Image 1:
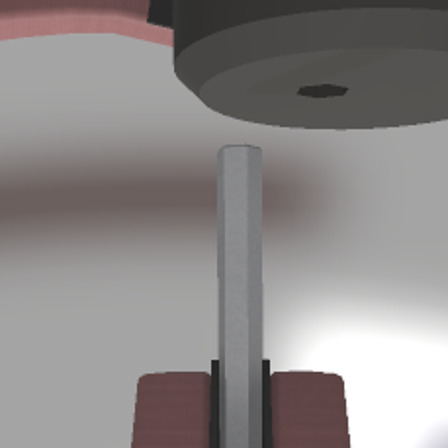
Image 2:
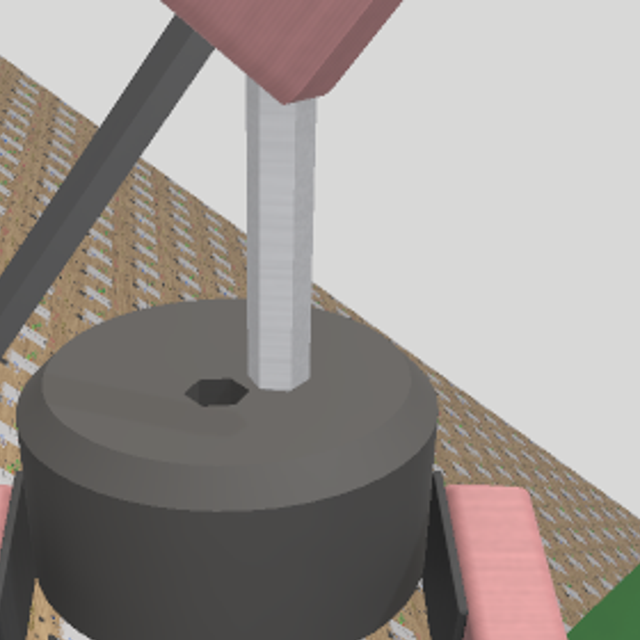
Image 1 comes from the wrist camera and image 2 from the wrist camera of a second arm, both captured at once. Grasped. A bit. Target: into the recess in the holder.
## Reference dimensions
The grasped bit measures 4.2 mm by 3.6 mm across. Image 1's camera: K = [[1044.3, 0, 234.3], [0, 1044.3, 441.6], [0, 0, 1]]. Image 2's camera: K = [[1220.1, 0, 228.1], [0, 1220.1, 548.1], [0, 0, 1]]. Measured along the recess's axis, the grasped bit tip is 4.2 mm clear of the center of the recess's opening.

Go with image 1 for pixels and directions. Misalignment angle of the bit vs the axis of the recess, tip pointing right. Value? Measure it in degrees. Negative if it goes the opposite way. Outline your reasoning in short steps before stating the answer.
Tip at (239, 148)
20 mm back along its center line: (240, 369)
If it were straight, that would be at (240, 369)
The difference has a component of 0.0 px right
At about 10.88 px/mm, that's 0.0 / 10.88 = 0.0 mm
Its back end leans asin(0.0 / 20) = 0° that way
Answer: 0
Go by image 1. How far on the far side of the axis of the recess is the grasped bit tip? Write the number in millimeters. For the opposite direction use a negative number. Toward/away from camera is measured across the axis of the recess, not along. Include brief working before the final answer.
Image 1: tip at (239, 148), recess at (322, 91)
Image 2: tip at (278, 380), recess at (216, 392)
Let g be the gap along the axis, d the offset away from image 1's camera, and s the offset to the right in image 1
s ≈ -7.4 mm
In image 1 it looks 4.7 mm out along the axis: 0.97 g + 0.24 d + 0.01 s = 4.7
In image 2 it looks 4.2 mm across the axis (right is positive): 0.98 d - 0.21 s = 4.2
Solving: g = 4.3 mm, d = 2.7 mm
Answer: +2.7
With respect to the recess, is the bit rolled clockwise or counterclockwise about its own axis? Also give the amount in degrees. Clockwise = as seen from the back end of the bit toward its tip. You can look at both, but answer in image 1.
clockwise, 13°
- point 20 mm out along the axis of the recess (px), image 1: (321, 322)
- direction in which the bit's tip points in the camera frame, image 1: [0.00, -1.00, -0.08]
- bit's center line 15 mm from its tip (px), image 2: (280, 156)
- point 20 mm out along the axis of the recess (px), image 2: (210, 114)
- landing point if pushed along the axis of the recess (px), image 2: (277, 435)
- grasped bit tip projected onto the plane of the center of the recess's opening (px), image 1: (239, 100)
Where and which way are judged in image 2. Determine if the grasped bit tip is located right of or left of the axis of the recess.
right
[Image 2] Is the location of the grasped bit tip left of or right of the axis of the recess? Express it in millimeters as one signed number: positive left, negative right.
-4.3
